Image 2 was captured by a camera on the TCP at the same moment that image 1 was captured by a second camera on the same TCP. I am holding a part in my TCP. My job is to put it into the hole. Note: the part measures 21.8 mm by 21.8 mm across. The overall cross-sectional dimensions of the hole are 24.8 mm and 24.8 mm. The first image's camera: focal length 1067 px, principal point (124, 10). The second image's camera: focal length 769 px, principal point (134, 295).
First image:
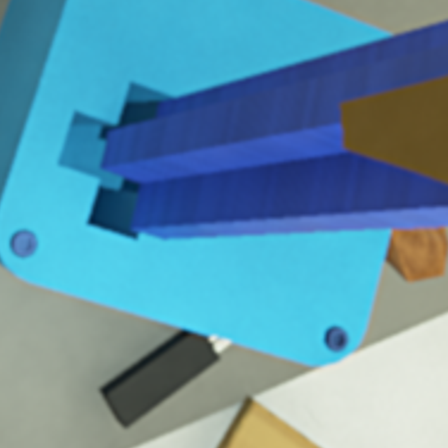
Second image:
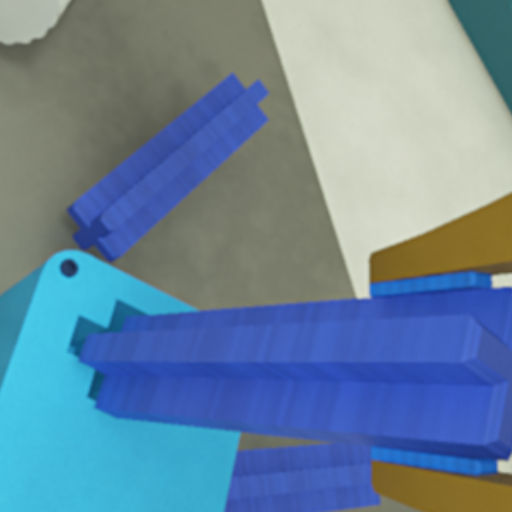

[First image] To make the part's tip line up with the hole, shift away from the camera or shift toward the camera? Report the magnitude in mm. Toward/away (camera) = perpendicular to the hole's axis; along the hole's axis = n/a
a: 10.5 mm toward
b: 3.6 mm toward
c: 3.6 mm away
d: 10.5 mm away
b
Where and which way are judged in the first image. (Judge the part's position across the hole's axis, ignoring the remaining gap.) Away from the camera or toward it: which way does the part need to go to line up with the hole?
toward
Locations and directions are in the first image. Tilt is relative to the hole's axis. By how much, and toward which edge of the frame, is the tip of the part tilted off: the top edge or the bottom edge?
8° toward the bottom edge
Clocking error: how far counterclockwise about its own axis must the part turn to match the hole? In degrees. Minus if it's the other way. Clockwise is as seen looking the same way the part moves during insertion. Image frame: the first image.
0
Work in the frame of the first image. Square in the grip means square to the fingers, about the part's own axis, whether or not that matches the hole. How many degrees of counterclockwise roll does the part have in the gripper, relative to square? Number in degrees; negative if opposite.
-22
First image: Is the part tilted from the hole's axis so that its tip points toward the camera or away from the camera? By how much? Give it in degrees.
Toward, 9°
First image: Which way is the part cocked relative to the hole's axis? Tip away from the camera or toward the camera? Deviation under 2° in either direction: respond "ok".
Toward
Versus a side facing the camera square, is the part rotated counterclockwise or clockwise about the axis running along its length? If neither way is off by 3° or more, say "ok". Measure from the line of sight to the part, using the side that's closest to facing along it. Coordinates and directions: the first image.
Clockwise
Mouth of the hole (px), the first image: (133, 160)
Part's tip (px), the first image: (158, 170)
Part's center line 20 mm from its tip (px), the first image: (222, 159)
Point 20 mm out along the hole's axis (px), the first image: (175, 164)
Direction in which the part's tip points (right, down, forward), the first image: [-0.45, 0.21, 0.87]
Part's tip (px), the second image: (118, 367)
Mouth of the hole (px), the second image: (119, 354)
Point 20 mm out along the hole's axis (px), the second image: (164, 337)
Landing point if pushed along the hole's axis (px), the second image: (113, 368)
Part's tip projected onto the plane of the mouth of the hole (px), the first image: (153, 169)
